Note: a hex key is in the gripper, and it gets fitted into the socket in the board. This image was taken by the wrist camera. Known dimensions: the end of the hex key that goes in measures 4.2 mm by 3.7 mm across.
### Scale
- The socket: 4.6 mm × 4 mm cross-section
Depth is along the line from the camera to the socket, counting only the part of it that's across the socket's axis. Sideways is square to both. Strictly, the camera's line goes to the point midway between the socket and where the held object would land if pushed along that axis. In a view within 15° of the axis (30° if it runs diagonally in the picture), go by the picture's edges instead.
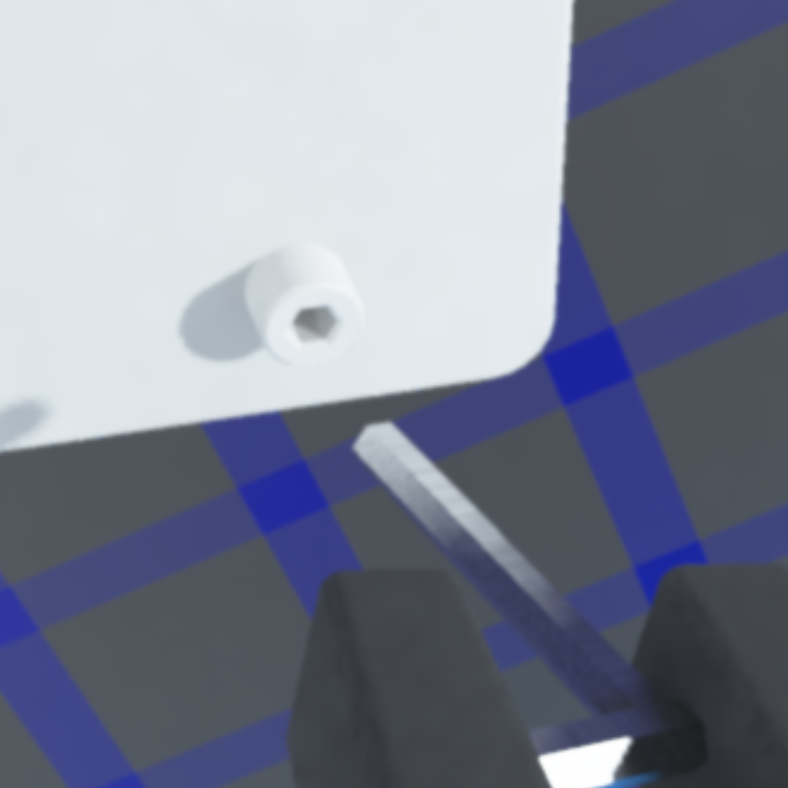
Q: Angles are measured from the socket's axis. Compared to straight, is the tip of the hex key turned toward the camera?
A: No
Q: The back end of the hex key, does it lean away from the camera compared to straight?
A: No
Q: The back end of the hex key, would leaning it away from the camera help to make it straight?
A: Yes
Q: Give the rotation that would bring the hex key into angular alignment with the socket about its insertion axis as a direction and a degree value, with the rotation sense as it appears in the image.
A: anticlockwise 10.4 deg
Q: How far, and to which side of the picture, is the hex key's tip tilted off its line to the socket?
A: 14.5° to the left
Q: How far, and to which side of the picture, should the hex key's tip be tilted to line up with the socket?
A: 14.5° to the right
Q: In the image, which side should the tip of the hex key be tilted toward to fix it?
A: Right
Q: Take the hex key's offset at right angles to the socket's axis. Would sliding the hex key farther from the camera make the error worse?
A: No
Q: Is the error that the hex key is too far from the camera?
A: No
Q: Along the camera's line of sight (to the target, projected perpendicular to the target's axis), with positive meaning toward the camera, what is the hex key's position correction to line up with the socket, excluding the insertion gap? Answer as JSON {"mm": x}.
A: {"mm": -2.1}
